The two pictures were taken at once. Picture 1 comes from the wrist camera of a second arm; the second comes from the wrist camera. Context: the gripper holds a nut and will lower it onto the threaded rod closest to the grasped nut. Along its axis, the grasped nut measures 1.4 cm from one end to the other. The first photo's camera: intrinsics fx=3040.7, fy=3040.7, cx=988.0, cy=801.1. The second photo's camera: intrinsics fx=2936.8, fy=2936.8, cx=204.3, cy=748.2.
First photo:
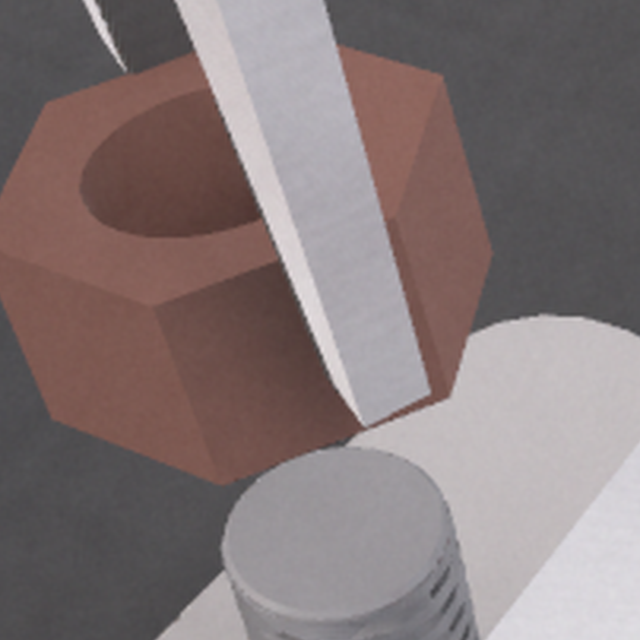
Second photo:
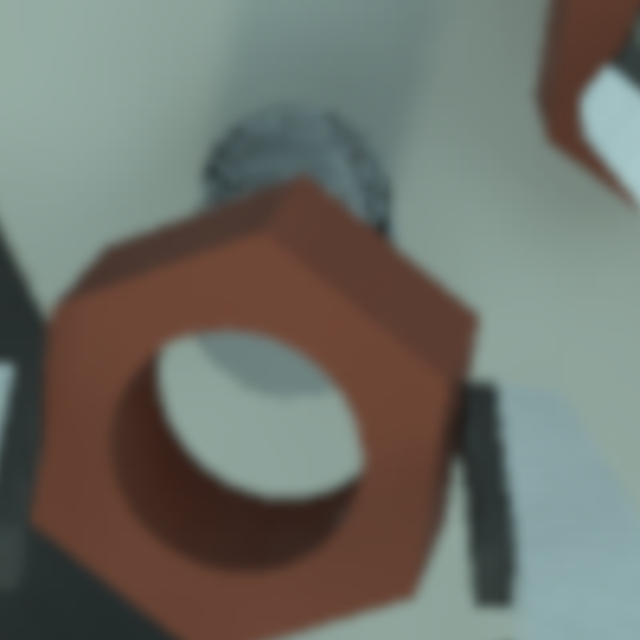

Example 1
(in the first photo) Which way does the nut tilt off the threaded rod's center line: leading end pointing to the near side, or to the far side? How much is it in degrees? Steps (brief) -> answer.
If it were straight, the nut would be seen about 45° from end-on
It's seen about 56° from end-on
Its rear end leans 56 - 45 = 11° to the far side, so its leading end points to the near side
Answer: 11 deg to the near side

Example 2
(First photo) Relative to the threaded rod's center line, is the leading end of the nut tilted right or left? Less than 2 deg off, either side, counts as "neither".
Right

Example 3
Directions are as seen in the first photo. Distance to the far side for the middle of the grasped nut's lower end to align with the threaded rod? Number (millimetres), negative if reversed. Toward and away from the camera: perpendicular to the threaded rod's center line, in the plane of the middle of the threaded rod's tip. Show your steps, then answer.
The first photo: leading end at (277, 338), threaded rod at (335, 527)
The second photo: leading end at (278, 383), threaded rod at (292, 300)
Let g be the gap along the axis, d the offset away from the first photo's camera, and s the offset to the right in the first photo
s ≈ -0.2 mm
In the first photo it looks 12.4 mm out along the axis: 0.66 g + 0.75 d = 12.4
In the second photo it looks -0.9 mm across the axis (right is positive): -0.97 d + 0.25 s = -0.9
Solving: g = 17.8 mm, d = 0.9 mm
Answer: -0.9
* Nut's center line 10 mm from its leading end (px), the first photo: (231, 207)
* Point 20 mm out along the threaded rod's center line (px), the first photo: (276, 322)
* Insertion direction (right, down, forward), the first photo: [0.01, 0.57, 0.82]
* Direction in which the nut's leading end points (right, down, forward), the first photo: [0.12, 0.69, 0.71]
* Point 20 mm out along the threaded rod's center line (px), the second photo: (291, 395)
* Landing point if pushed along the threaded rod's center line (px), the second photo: (280, 299)
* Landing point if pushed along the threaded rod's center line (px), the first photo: (330, 518)
